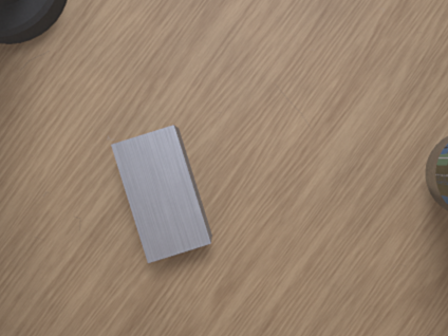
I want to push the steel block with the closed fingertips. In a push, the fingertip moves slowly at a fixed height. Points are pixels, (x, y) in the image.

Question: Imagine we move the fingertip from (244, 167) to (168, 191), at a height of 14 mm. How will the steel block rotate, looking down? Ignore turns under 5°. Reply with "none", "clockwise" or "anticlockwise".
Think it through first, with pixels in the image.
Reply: In the image, it goes mostly left.
The center of mass is at (164, 192).
The push's line passes through the center of mass.
Pushing left, through the center of mass, slides it with almost no turn.
Answer: none
